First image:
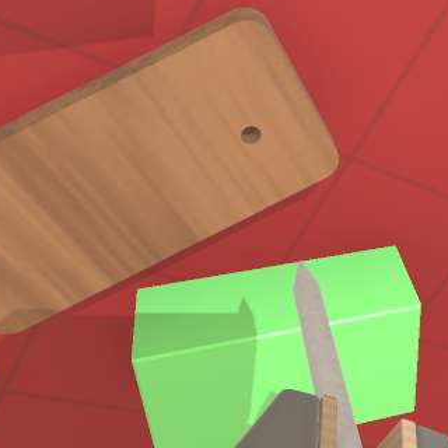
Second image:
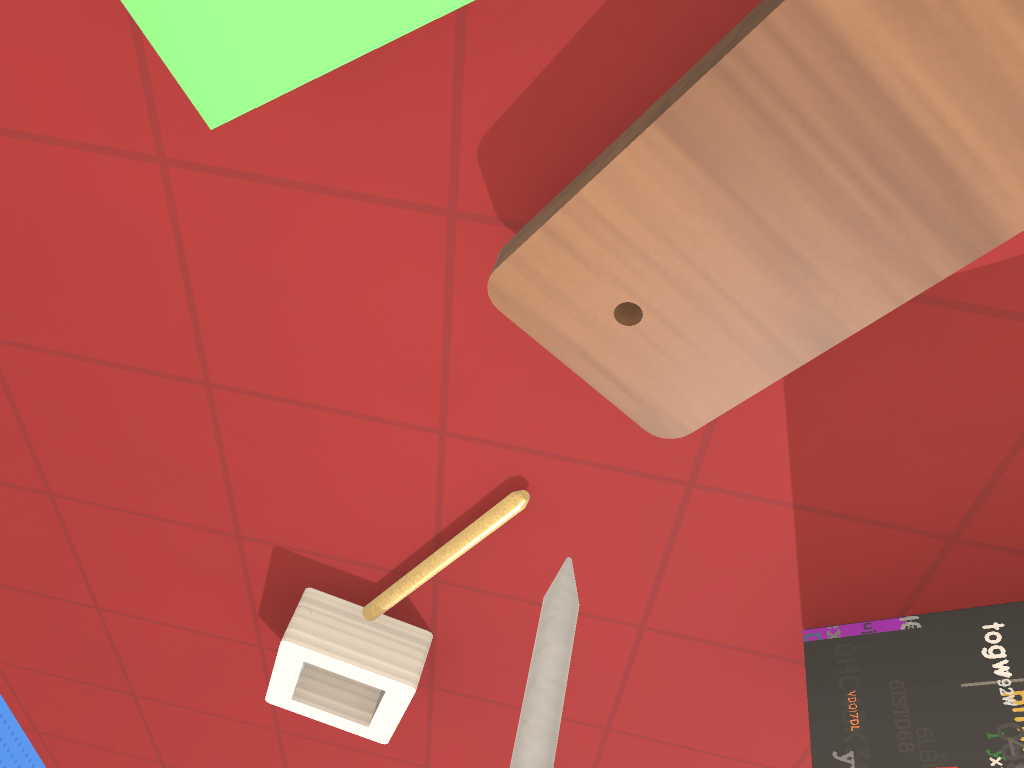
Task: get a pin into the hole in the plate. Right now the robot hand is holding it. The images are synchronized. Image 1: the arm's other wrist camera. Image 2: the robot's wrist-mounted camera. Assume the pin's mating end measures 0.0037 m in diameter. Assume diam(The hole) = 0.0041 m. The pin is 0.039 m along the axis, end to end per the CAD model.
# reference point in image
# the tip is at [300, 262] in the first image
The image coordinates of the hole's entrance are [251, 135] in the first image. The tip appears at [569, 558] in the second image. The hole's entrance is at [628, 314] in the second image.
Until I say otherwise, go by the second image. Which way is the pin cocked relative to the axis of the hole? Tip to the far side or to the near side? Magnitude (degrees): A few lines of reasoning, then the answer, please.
Tip at [569, 558]
20 mm back along its center line: [537, 735]
If it were straight, that would be at [536, 734]
The difference has a component of 1.2 px to the far side
At about 5.38 px/mm, that's 1.2 / 5.38 = 0.2 mm
Its back end leans asin(0.2 / 20) = 1° that way, so its tip points to the near side
Final answer: Near side, 1°
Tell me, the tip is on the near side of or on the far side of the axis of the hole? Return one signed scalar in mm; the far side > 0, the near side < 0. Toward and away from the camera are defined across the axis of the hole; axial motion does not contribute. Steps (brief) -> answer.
The second image: tip at [569, 558], hole at [628, 314]
The first image: tip at [300, 262], hole at [251, 135]
Let g be the gap along the axis, d the offset away from the second image's camera, and s the offset to the right in the second image
s ≈ -1.9 mm
In the second image it looks 26.9 mm out along the axis: 0.58 g + 0.82 d + 0.01 s = 26.9
In the first image it looks 19.5 mm out along the axis: 0.51 g - 0.71 d - 0.48 s = 19.5
Solving: g = 41.4 mm, d = 3.6 mm
Final answer: 3.6
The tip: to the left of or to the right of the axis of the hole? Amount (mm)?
Left, 1.9 mm
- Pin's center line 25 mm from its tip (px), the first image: [335, 410]
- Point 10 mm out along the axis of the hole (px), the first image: [256, 162]
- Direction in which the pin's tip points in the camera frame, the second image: [0.19, -0.64, 0.74]
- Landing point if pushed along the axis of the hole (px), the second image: [611, 332]
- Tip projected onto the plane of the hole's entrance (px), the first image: [267, 123]
